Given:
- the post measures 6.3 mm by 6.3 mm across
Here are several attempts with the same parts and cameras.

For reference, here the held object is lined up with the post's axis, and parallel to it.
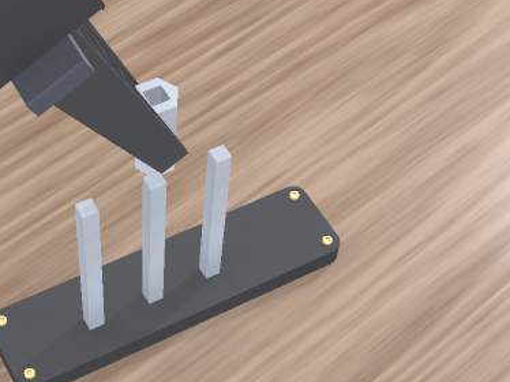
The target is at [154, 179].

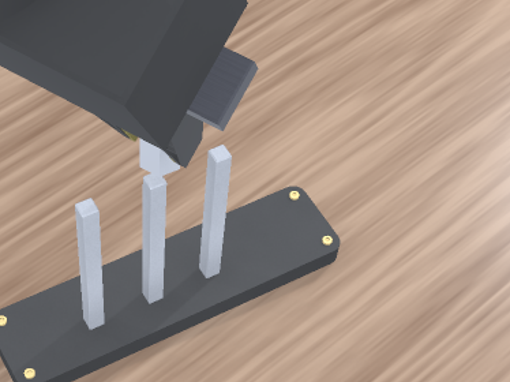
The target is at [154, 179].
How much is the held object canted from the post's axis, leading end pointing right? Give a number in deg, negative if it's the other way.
0
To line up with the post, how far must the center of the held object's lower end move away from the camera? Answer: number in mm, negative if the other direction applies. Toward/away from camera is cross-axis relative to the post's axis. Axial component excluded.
-1
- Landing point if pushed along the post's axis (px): [159, 177]

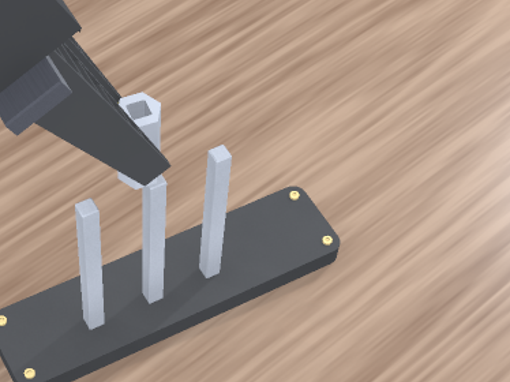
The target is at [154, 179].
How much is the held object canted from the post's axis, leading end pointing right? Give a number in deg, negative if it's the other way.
0
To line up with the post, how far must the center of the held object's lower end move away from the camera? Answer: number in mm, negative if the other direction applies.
-1
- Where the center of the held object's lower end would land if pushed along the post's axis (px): [138, 175]

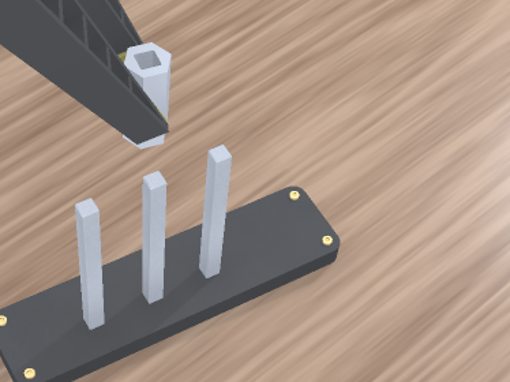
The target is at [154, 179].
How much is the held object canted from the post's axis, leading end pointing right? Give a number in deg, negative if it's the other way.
-1
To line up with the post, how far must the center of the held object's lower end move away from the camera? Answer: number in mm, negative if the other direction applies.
2
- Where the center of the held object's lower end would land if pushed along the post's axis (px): [144, 183]

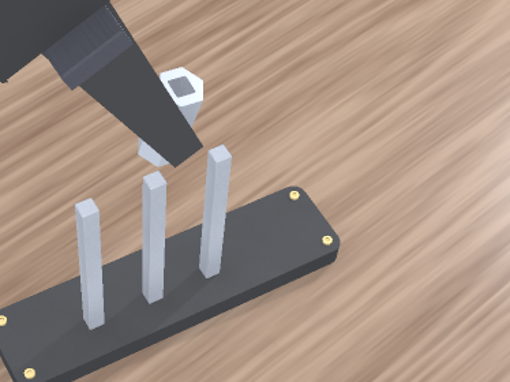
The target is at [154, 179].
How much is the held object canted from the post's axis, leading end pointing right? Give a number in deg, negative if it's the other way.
-12
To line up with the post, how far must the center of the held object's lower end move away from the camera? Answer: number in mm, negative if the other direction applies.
5
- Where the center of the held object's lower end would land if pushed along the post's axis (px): [157, 190]

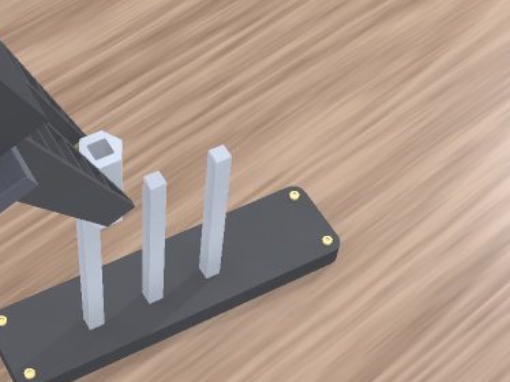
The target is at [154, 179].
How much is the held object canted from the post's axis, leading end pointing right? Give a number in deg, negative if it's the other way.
0
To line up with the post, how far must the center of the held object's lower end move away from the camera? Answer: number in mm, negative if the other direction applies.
15
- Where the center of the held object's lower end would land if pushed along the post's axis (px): [103, 214]
